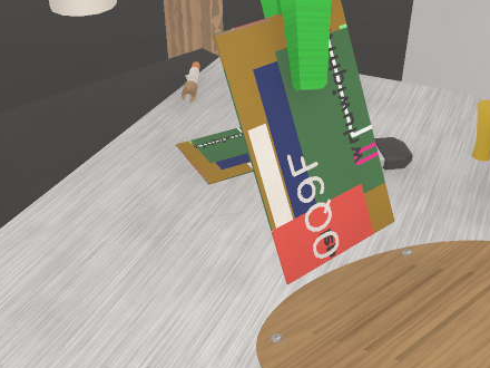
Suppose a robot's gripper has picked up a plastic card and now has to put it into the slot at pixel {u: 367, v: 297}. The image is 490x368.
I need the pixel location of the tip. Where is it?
(343, 251)
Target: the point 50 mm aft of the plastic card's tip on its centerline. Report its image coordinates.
(308, 118)
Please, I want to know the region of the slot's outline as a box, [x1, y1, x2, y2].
[311, 264, 418, 334]
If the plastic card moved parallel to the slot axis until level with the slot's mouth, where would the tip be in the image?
(359, 303)
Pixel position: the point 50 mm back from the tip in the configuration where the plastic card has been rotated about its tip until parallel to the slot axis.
(303, 119)
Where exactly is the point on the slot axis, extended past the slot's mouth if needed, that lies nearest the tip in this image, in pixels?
(352, 246)
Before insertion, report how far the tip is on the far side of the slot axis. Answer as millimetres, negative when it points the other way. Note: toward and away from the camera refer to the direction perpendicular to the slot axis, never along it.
-2.9
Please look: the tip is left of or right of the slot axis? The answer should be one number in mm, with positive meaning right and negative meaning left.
-3.4
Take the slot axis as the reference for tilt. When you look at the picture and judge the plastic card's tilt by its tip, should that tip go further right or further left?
The tip should go further right.
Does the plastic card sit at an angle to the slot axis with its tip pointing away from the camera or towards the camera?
Away
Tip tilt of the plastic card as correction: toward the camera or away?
As correction, the tip should be tilted 3° toward the camera.
